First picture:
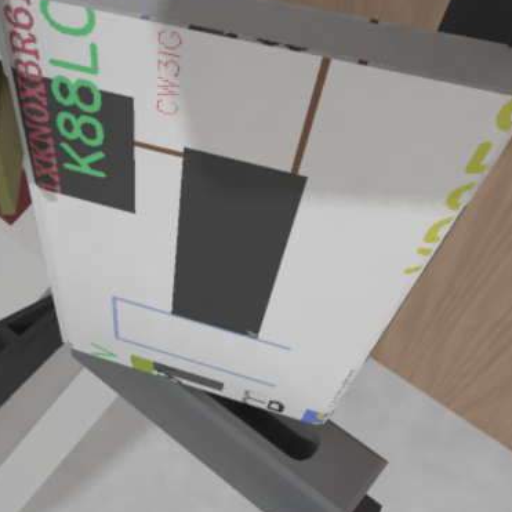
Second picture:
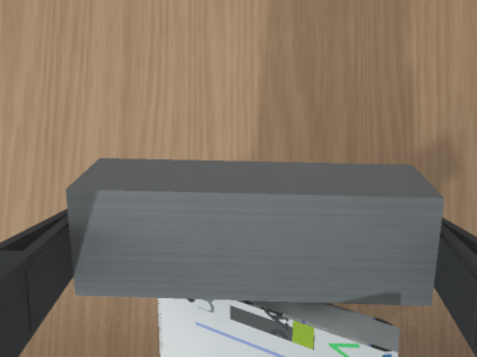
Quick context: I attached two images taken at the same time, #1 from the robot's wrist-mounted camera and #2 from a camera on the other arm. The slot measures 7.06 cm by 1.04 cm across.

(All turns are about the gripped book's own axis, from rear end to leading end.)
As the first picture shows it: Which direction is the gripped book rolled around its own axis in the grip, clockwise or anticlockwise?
Clockwise
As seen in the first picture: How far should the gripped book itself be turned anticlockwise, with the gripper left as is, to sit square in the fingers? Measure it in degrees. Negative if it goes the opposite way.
20
